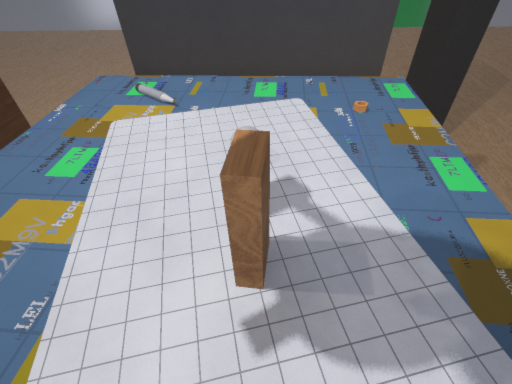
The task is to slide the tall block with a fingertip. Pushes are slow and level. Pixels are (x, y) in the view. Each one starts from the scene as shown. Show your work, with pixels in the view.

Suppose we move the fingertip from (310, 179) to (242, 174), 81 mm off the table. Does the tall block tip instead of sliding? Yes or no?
Center of mass: (251, 217)
The push is 81 mm up, and the edge of the base is 9 mm past the center of mass.
Tipping takes table friction over about 0.1, and most tables have more.
Answer: Yes

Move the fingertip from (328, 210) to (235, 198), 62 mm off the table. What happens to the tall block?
Center of mass: (251, 217)
The push is 62 mm up, and the edge of the base is 9 mm past the center of mass.
Tipping takes table friction over about 0.1, and most tables have more.
Answer: It starts to tip over.
